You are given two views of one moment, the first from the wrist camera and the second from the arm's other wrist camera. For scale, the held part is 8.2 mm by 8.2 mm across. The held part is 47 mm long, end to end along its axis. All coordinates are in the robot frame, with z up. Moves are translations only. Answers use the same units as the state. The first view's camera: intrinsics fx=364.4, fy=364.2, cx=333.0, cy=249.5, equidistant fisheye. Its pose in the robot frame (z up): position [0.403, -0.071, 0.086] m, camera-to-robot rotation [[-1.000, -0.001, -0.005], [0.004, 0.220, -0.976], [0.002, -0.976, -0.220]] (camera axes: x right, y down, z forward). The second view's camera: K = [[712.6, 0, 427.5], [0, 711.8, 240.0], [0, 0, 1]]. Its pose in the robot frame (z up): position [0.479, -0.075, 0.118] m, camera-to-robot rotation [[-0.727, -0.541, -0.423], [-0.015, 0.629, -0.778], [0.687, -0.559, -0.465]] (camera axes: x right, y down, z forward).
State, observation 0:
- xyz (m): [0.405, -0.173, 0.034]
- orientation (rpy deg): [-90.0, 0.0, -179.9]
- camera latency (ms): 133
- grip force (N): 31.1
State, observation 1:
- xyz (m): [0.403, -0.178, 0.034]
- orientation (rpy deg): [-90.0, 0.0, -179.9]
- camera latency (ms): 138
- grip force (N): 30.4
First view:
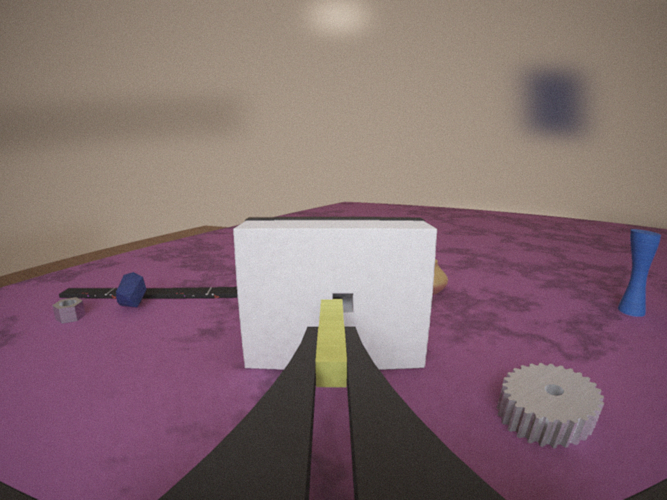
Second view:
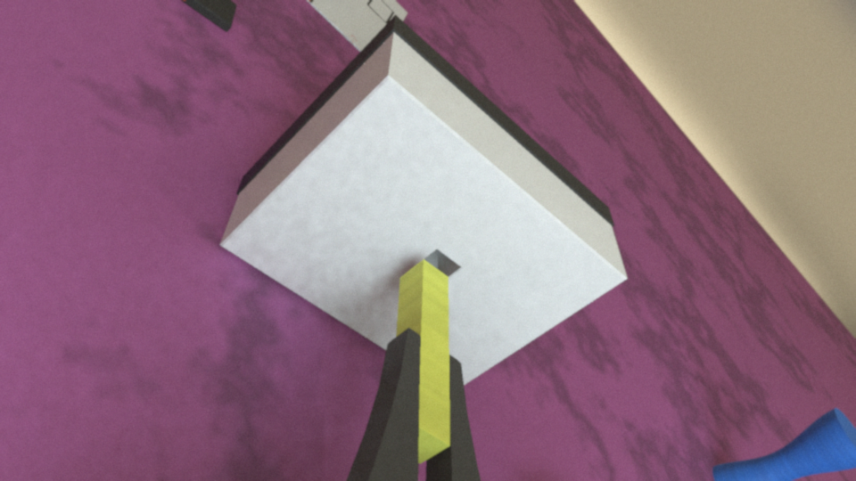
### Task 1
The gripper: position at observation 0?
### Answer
[0.405, -0.173, 0.034]
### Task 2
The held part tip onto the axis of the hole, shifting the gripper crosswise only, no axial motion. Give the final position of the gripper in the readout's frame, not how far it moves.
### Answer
[0.398, -0.178, 0.034]
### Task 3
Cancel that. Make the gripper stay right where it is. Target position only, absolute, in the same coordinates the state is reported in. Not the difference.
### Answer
[0.403, -0.178, 0.034]
